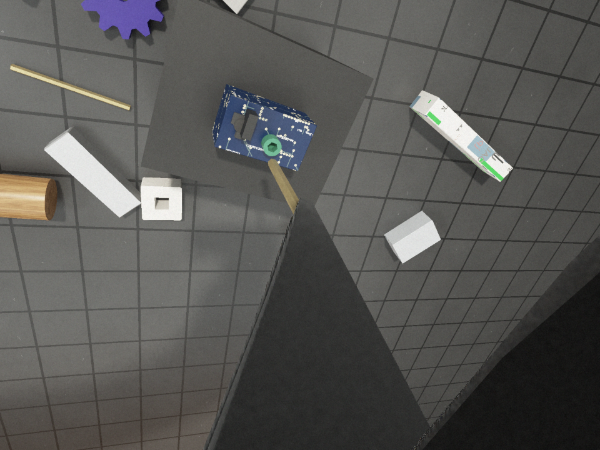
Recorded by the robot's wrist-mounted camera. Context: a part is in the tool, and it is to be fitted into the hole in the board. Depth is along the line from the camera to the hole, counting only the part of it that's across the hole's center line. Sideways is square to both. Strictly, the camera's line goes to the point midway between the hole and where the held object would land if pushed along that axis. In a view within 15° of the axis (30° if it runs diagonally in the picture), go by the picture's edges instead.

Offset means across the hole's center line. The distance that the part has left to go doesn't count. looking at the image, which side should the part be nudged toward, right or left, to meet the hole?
right
